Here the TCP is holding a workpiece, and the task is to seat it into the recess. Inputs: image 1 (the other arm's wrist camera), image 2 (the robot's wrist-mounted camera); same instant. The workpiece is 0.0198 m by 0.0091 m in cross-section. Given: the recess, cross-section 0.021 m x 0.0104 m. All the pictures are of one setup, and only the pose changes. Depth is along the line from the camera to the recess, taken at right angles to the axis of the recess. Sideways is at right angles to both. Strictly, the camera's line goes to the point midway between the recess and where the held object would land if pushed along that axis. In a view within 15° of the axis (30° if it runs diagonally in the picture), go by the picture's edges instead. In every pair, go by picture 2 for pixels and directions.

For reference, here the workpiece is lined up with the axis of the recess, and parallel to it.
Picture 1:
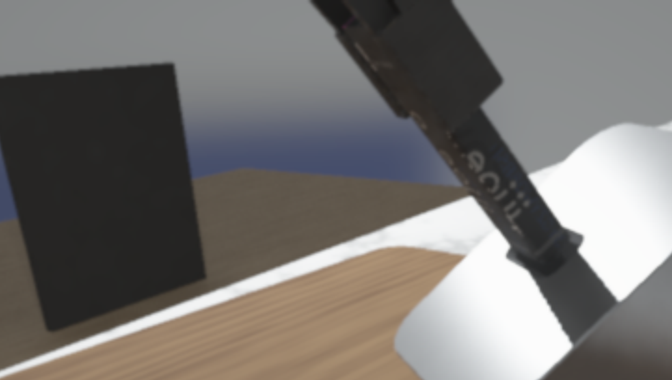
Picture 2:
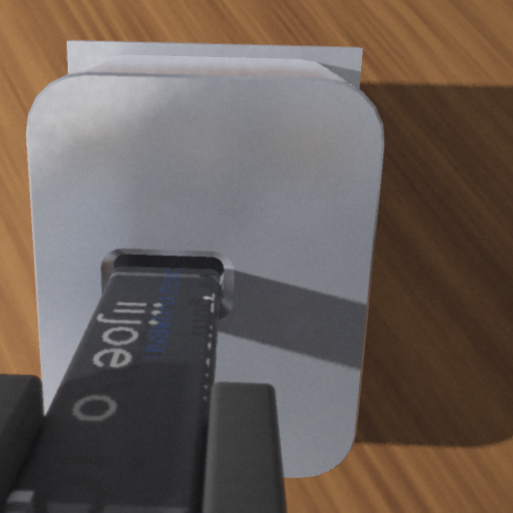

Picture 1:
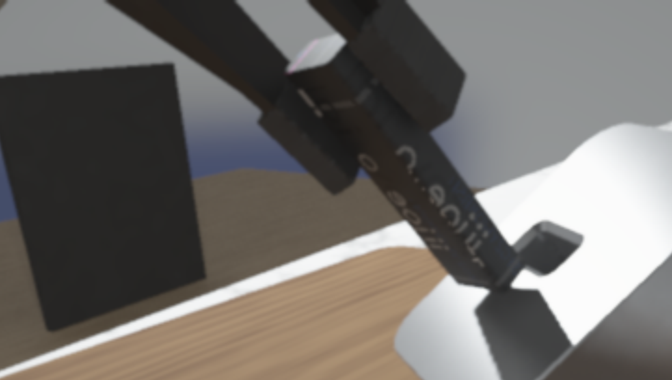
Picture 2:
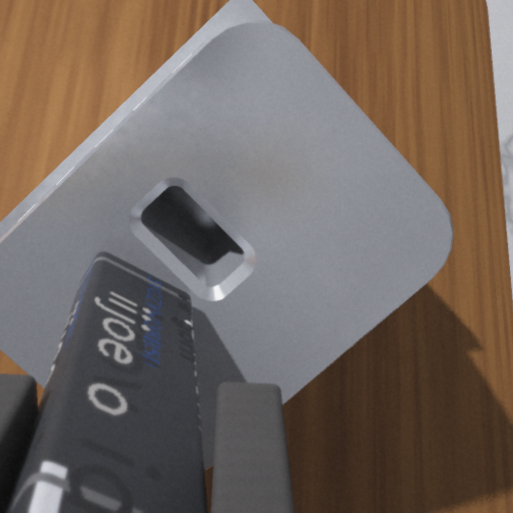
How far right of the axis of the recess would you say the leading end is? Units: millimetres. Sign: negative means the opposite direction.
-9
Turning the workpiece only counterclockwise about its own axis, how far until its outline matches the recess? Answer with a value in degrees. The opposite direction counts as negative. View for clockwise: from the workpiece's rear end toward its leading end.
-15.8
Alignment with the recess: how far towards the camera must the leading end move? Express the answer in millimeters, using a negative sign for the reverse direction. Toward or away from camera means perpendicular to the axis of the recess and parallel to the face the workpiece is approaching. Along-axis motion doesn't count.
10
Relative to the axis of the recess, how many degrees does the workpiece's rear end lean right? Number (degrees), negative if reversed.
3.1
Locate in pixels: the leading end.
(135,292)
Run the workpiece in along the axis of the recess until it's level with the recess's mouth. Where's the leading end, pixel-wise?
(138,284)
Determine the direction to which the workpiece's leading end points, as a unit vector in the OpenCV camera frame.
[-0.08, -0.24, 0.97]
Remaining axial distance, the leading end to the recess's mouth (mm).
4 mm

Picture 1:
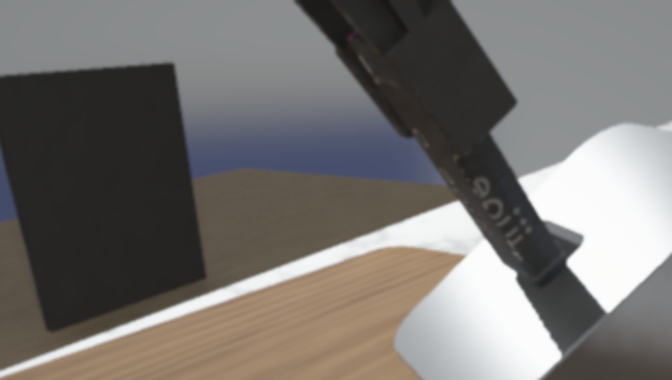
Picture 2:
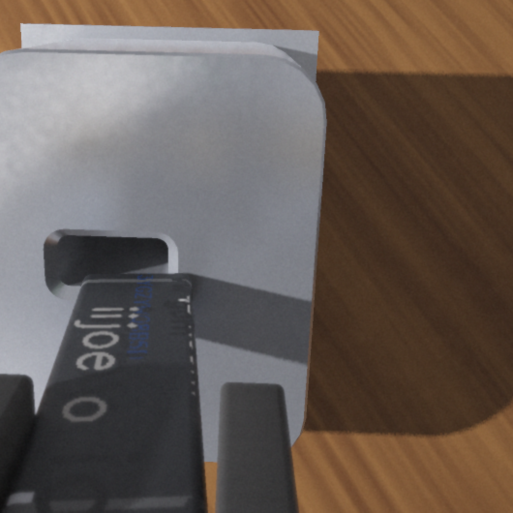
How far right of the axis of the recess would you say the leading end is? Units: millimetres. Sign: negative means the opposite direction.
7
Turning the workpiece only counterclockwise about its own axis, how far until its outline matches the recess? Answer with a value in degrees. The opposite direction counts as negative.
0.0
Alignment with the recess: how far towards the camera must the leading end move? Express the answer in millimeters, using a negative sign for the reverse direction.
3
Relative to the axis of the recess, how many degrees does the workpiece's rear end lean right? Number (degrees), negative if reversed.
4.9
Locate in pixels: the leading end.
(137,296)
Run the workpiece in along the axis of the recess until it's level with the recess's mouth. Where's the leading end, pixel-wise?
(139,292)
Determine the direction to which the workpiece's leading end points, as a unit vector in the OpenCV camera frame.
[-0.08, -0.23, 0.97]
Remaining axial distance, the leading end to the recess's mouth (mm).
2 mm

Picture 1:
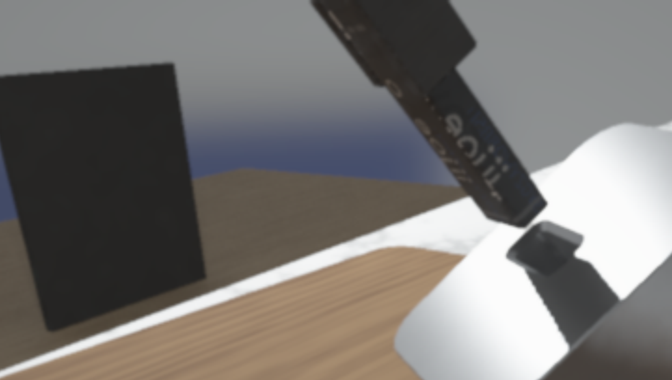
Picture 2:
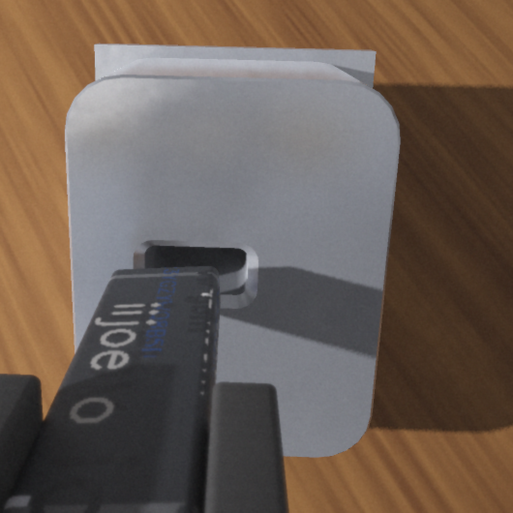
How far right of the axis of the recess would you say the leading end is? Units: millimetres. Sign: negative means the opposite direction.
-5
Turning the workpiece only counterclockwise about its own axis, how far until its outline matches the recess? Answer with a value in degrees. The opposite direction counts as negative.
-4.4
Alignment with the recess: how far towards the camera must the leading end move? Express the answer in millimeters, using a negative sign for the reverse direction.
0
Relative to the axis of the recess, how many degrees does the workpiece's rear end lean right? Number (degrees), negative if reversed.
0.0
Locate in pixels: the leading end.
(166,290)
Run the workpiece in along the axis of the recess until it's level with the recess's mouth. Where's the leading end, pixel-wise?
(171,268)
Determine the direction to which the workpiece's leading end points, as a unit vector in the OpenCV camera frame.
[0.03, -0.26, 0.97]
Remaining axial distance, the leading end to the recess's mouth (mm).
9 mm

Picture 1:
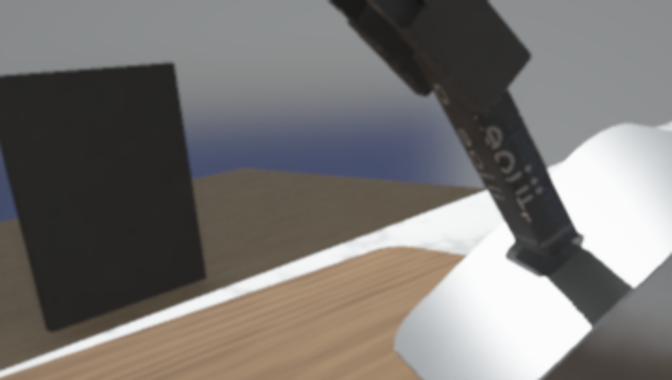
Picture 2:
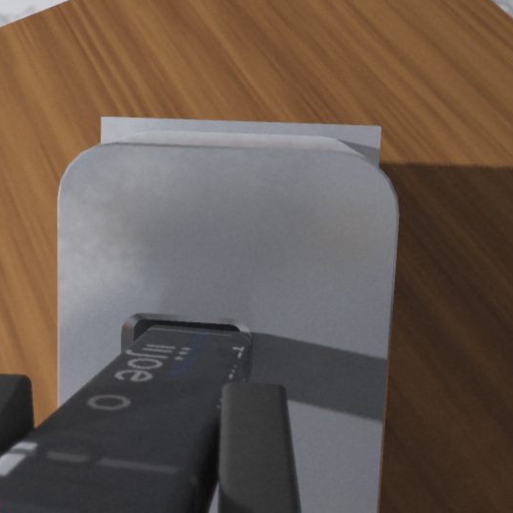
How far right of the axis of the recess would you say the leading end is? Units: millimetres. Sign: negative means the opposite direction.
2
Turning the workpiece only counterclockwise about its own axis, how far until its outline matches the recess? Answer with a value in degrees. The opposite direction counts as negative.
0.0
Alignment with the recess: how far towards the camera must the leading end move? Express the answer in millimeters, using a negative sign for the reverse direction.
-2
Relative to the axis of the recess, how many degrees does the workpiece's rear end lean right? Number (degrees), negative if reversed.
-6.0
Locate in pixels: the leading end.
(198,353)
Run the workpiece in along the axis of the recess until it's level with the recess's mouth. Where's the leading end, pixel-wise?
(200,347)
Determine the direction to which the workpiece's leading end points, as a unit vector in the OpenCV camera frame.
[0.15, 0.04, 0.99]
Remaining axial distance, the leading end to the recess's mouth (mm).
3 mm

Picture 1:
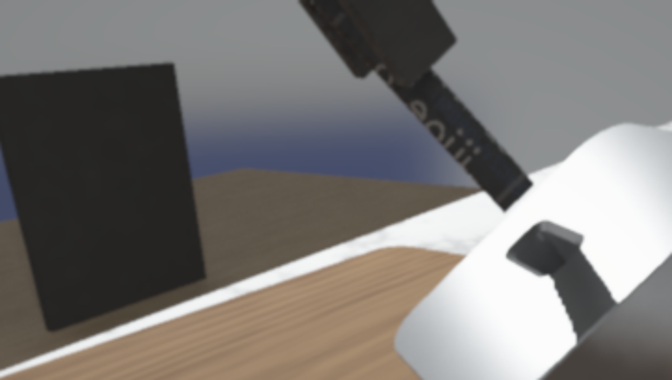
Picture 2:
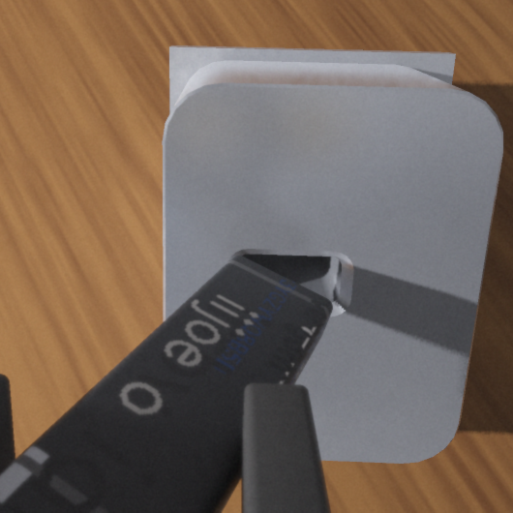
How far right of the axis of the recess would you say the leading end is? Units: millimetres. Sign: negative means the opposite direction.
-3
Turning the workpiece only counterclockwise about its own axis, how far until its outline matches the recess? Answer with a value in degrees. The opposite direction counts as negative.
15.1
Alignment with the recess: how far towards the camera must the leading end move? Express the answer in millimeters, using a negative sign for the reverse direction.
-4
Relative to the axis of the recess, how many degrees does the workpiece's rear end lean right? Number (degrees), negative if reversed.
-23.6
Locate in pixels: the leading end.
(276,297)
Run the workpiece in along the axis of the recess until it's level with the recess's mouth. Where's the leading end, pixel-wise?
(272,267)
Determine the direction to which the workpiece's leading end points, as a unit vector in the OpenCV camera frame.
[0.43, -0.25, 0.87]
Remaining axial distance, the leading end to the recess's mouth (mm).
12 mm
